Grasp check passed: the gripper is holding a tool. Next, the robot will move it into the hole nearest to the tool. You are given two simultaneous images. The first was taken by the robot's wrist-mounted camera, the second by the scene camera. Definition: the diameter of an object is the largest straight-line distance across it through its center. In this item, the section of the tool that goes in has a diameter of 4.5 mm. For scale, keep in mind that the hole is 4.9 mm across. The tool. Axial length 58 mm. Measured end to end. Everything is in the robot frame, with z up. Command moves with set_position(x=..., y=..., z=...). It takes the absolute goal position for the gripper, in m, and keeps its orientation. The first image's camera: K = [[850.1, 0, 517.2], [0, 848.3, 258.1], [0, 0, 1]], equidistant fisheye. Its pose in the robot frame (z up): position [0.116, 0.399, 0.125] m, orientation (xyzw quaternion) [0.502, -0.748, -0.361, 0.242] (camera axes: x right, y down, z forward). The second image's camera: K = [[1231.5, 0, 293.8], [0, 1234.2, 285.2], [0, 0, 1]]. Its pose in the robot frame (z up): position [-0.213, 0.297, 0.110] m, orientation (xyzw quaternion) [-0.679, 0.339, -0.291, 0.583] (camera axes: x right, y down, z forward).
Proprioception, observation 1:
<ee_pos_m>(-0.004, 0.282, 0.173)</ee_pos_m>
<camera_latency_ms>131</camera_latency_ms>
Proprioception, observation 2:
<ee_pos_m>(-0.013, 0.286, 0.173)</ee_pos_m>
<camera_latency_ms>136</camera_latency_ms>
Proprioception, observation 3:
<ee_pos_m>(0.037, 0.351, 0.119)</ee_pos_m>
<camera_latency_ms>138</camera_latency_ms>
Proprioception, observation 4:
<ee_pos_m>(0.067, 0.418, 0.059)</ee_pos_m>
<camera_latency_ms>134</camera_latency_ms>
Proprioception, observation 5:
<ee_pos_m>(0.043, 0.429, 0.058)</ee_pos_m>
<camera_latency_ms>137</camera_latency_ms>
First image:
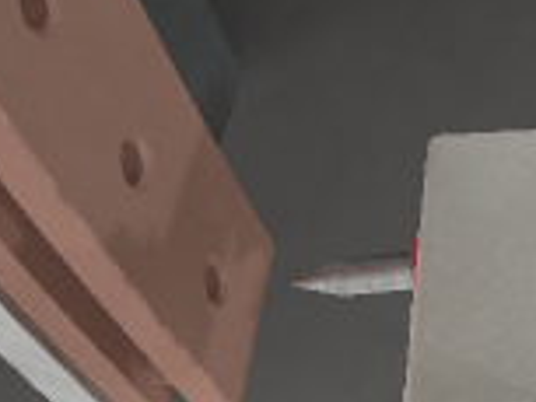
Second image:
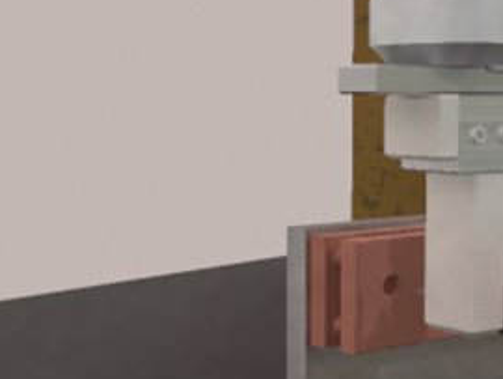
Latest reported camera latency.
137 ms
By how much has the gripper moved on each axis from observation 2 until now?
(0.056, 0.143, -0.115)
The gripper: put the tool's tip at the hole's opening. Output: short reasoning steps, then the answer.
Now at (0.043, 0.429, 0.058)
Move by (0.004, 0.009, 0.000)
x: 0.043 + 0.004 = 0.047
y: 0.429 + 0.009 = 0.438
z: 0.058 + 0.000 = 0.058
So: set_position(x=0.047, y=0.438, z=0.058)
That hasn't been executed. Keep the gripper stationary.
set_position(x=0.043, y=0.429, z=0.058)
